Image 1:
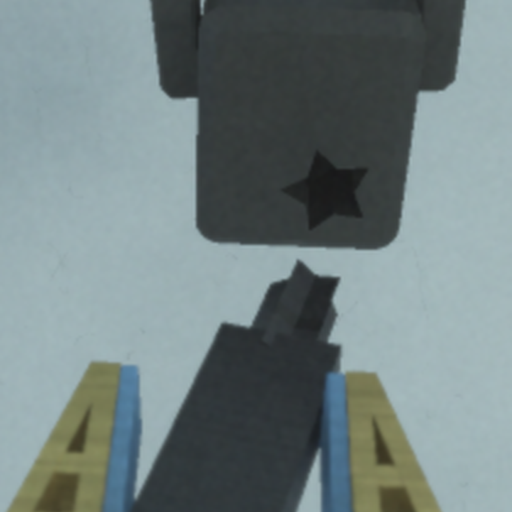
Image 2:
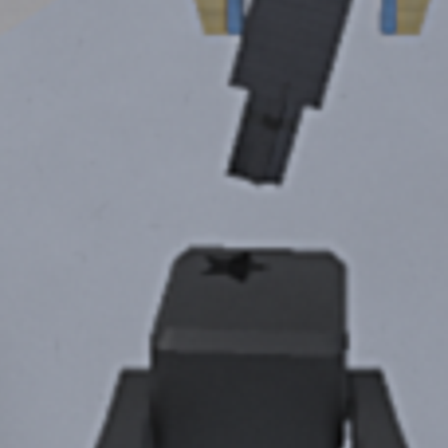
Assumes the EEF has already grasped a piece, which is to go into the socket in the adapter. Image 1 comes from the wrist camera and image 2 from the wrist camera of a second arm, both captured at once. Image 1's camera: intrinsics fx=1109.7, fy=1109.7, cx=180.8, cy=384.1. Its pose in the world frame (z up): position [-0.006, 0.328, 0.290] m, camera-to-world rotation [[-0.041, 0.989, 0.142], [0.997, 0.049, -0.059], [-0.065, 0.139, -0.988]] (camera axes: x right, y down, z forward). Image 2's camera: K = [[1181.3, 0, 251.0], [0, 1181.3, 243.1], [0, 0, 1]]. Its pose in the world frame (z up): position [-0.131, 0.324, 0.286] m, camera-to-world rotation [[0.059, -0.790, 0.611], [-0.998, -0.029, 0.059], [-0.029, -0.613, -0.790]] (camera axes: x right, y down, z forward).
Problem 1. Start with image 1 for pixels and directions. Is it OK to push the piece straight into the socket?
No. Swing the piece's back end 15° right and 5° towards the camera, pivoting on its tip. Shift the piece 3.3 mm right and 8.4 mm towards the camera. Then guide it straight in.
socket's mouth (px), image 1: [327, 191]
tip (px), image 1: [308, 289]
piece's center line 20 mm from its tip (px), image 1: [270, 382]
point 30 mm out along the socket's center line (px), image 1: [334, 303]
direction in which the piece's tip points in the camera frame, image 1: [0.33, -0.66, 0.68]
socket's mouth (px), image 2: [233, 266]
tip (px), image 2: [251, 178]
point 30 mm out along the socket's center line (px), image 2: [233, 94]
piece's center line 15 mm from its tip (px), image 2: [274, 94]
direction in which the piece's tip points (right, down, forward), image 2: [-0.26, 0.92, 0.29]
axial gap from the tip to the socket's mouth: 12.7 mm
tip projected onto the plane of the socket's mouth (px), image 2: [250, 245]
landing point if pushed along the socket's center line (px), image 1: [307, 244]
